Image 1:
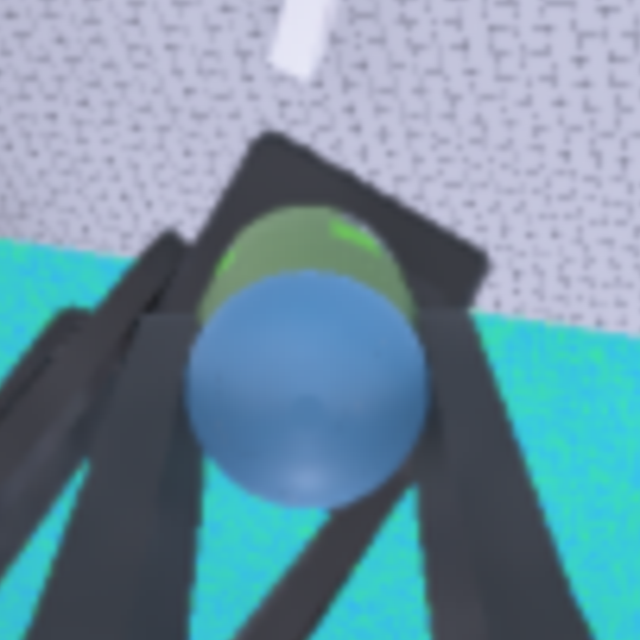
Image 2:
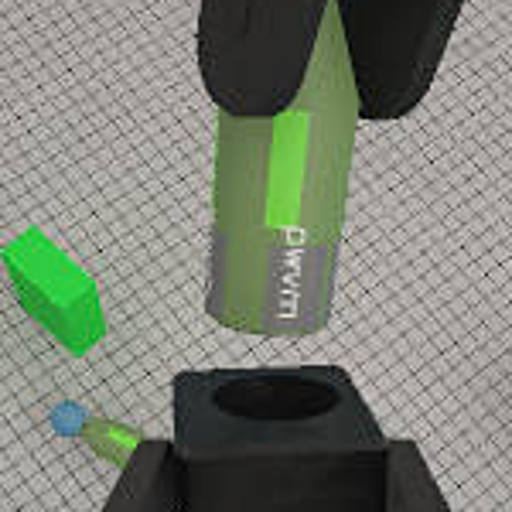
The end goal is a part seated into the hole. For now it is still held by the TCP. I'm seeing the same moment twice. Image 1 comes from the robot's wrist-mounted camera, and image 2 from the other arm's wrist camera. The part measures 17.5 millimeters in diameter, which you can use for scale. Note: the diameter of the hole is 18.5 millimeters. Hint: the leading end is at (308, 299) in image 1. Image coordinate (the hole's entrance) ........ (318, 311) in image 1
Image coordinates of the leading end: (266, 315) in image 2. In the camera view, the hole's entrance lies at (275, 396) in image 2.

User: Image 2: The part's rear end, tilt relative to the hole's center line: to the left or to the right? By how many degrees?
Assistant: right, 6°
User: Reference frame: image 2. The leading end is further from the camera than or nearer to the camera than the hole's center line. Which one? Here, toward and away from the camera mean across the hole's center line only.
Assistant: further
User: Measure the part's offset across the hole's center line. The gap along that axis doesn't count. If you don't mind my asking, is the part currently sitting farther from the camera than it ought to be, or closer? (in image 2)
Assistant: farther
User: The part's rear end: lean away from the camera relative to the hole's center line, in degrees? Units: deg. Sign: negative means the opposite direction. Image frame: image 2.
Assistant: -2
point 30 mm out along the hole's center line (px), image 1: (299, 327)
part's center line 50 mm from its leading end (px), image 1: (307, 396)
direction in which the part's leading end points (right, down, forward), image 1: [-0.02, -0.14, 0.99]
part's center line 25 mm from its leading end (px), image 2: (286, 124)
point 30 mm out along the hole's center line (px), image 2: (276, 177)
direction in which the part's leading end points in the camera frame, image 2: [-0.11, 0.89, 0.45]
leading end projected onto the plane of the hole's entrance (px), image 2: (266, 393)
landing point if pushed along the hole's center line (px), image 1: (315, 294)
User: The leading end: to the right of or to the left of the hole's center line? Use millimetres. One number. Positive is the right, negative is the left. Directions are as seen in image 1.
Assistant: 0
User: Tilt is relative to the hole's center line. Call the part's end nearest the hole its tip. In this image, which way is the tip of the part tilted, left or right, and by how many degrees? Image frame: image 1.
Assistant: Left, 3 degrees
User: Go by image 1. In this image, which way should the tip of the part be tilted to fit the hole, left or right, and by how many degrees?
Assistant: Right, 3 degrees
